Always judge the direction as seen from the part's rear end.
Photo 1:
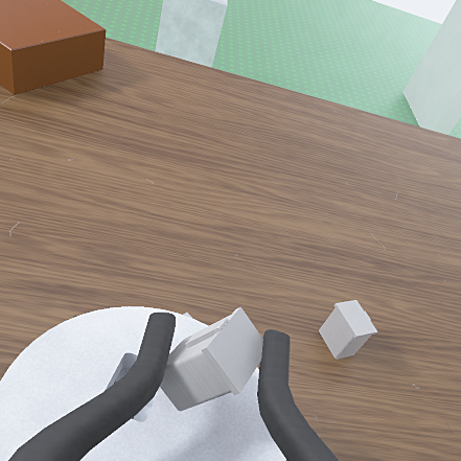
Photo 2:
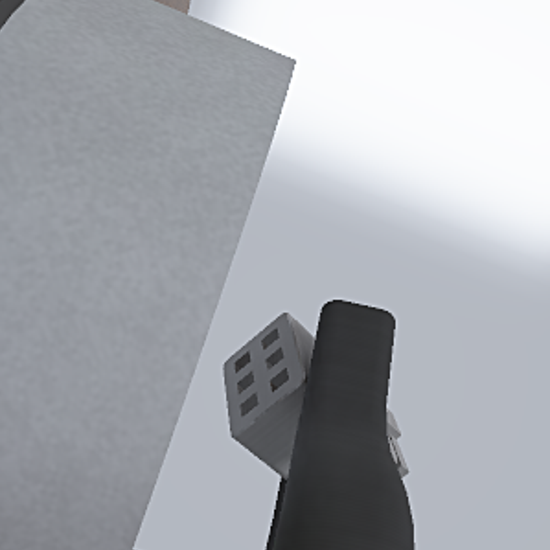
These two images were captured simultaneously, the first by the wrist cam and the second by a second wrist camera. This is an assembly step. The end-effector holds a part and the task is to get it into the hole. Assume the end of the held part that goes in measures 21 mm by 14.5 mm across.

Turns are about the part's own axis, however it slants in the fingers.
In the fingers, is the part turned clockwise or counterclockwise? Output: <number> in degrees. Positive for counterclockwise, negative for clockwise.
-26
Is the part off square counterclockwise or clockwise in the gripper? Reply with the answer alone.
clockwise
